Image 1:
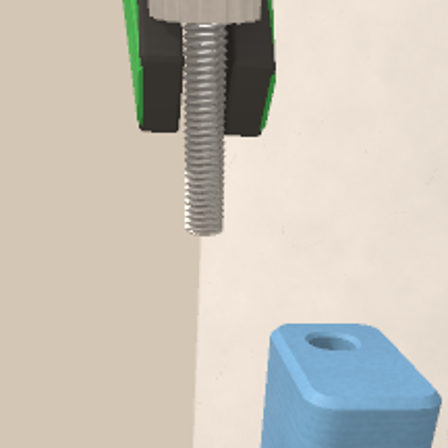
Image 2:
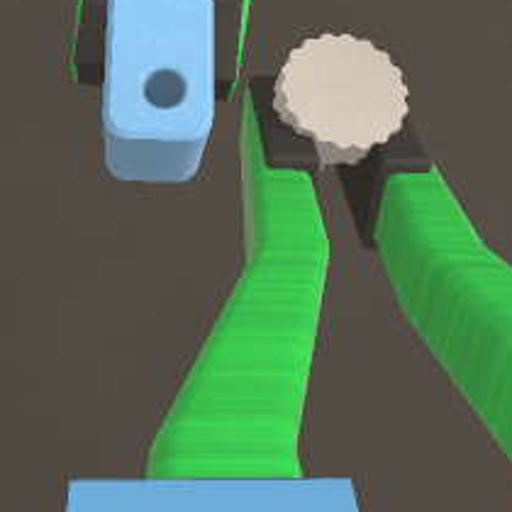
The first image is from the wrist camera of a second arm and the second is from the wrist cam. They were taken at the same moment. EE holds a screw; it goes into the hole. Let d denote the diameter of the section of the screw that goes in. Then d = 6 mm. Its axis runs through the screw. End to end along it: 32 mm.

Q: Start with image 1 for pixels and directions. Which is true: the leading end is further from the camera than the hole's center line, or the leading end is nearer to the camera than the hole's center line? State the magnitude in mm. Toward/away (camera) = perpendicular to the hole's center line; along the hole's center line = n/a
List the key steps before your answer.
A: Image 1: leading end at [204, 229], hole at [333, 340]
Image 2: leading end at [280, 194], hole at [163, 86]
Let g be the gap along the axis, d the offset away from image 1's camera, and s the offset to the right in image 1
s ≈ -20.3 mm
In image 1 it looks 14.5 mm out along the axis: 0.94 g + 0.33 d + 0.03 s = 14.5
In image 2 it looks -13.0 mm out along the axis: 0.35 g - 0.93 d + 0.09 s = -13.0
Solving: g = 10.5 mm, d = 16.0 mm
=> further, 16.0 mm
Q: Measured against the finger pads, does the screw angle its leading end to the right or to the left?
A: right
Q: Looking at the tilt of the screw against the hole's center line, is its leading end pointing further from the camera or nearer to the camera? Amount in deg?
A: further, 8°
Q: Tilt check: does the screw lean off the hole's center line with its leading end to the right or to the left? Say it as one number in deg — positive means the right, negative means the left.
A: 1
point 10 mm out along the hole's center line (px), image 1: [342, 269]
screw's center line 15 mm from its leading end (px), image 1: [204, 123]
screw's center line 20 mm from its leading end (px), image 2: [316, 135]
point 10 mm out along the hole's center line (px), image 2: [166, 63]
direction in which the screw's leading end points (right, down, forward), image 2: [-0.15, 0.46, 0.88]
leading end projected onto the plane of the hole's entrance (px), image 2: [268, 210]
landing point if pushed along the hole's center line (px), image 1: [202, 297]
